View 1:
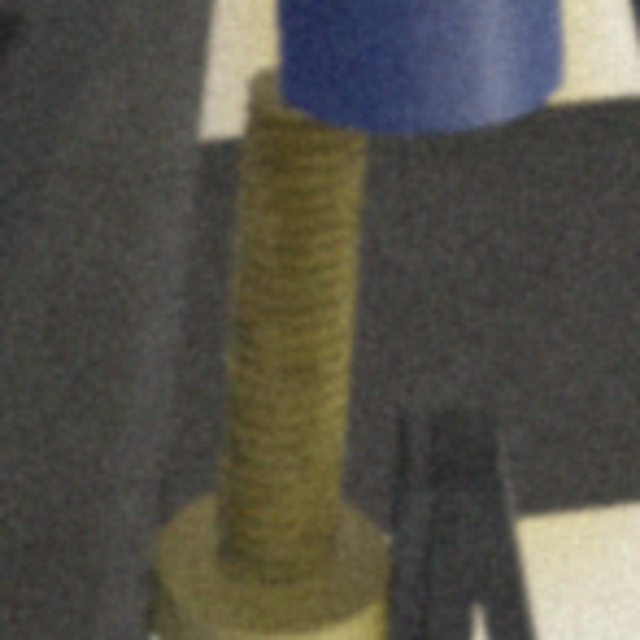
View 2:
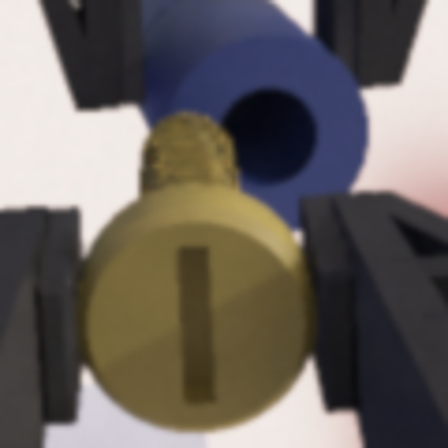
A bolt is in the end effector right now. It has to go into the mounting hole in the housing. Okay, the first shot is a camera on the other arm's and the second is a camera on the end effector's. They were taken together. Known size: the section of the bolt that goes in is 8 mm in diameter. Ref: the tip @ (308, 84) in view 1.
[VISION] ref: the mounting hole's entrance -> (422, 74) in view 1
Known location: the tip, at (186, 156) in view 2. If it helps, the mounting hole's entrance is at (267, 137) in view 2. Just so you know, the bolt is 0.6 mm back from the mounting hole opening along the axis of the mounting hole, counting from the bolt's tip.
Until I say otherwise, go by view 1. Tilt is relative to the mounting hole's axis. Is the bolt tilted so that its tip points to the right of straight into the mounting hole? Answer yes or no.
yes
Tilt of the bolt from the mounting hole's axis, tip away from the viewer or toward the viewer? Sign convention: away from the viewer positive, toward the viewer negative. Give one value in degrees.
-1
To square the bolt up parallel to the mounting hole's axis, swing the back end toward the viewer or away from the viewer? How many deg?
1 degree toward
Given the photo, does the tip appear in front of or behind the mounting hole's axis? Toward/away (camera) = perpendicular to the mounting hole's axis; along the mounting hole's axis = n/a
Behind
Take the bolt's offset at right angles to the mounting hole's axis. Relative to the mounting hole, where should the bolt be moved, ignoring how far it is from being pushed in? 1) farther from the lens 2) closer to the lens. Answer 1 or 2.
2
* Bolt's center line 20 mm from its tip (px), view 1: (286, 386)
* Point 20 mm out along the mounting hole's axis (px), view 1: (439, 380)
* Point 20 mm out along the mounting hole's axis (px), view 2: (320, 208)
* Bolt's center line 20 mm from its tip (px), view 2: (191, 235)
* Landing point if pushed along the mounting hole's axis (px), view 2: (185, 154)
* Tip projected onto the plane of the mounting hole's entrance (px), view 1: (307, 74)
